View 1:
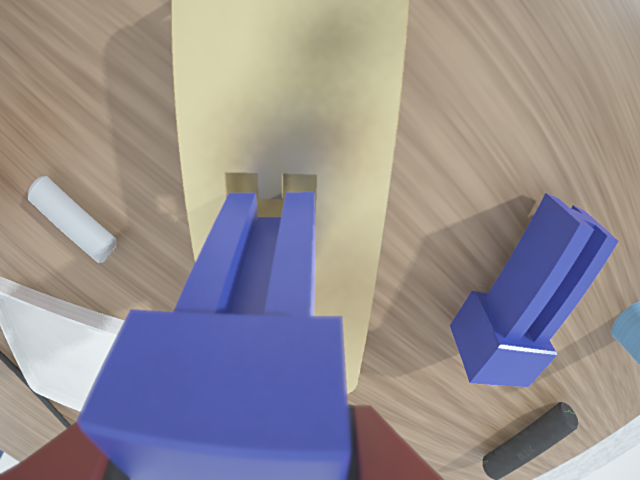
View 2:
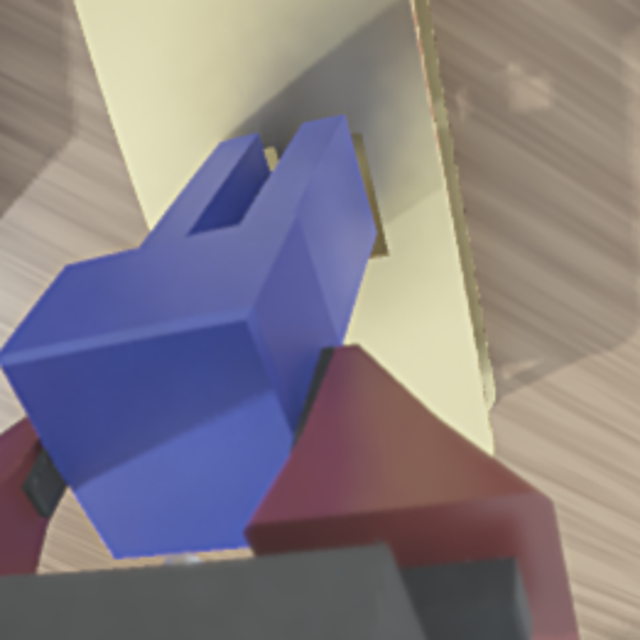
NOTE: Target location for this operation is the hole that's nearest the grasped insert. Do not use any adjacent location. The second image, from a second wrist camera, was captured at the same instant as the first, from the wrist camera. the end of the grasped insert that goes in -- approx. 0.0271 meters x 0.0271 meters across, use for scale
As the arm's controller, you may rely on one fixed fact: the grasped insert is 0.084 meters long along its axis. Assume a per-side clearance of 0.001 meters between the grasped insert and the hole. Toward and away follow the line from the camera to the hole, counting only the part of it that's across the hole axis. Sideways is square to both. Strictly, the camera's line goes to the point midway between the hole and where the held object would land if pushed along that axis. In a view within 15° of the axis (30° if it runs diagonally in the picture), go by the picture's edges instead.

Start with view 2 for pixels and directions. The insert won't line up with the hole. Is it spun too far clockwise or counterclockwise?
It's spun 2° too far counterclockwise.
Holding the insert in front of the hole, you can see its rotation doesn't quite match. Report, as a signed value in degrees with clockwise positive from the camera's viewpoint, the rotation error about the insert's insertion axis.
-2 degrees
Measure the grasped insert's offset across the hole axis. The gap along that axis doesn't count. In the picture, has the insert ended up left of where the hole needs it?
Yes
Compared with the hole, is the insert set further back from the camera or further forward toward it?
Further forward
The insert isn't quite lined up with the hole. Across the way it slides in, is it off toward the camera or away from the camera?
toward
